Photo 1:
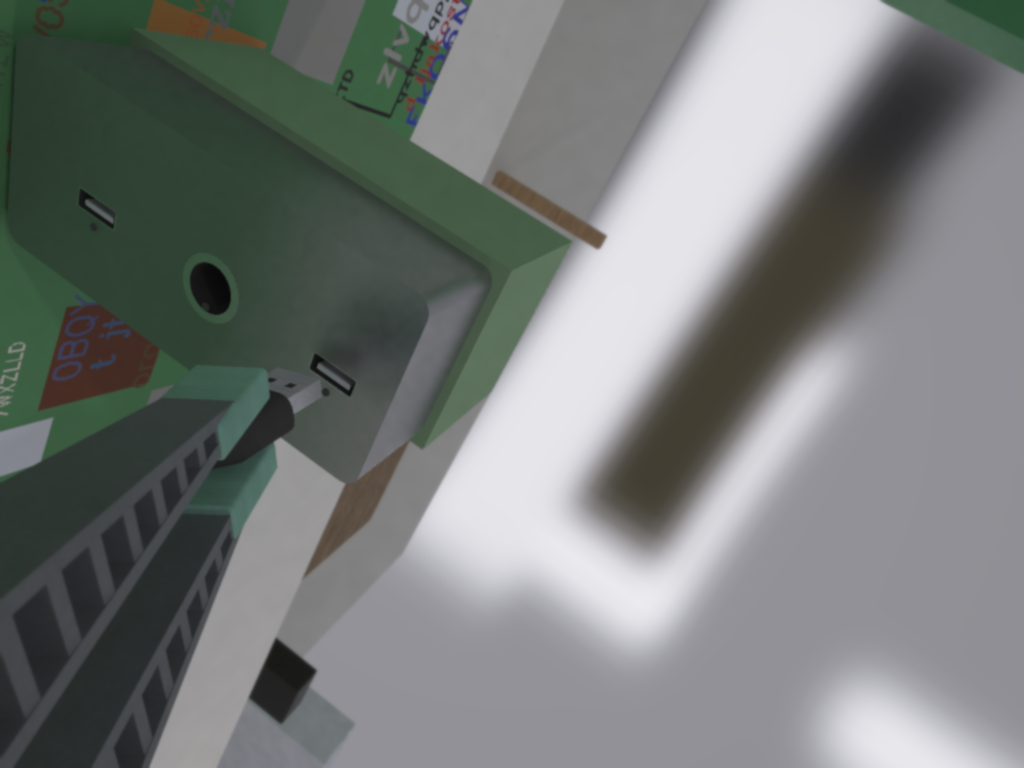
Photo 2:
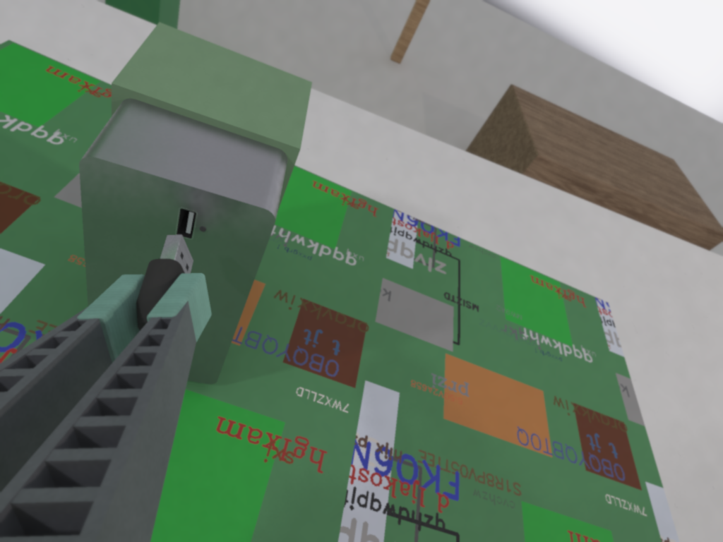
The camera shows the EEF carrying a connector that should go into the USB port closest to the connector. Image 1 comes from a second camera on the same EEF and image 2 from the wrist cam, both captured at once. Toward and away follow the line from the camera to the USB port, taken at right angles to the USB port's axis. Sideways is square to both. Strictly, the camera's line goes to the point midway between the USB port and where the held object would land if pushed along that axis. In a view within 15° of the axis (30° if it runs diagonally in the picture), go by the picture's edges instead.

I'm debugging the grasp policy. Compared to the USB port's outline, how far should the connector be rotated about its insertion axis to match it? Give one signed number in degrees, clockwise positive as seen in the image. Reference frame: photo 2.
23°
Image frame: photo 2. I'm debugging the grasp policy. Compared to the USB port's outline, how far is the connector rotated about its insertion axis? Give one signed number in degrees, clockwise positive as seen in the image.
-23°
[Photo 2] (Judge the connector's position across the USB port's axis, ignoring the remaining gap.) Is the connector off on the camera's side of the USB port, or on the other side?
the other side
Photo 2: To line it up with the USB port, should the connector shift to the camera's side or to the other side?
the camera's side
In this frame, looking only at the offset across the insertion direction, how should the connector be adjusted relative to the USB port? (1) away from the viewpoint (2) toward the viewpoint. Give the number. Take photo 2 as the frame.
2
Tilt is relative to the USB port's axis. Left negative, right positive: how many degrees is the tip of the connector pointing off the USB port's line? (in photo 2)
-4°
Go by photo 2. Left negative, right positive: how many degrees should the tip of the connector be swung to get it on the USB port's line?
4°
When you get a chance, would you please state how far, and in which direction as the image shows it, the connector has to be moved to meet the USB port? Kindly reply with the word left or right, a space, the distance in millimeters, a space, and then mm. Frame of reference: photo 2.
left 1.0 mm
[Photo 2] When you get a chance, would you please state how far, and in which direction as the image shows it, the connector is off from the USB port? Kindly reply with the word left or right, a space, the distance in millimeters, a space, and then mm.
right 1.0 mm
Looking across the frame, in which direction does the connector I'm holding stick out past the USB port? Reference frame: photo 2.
To the right.
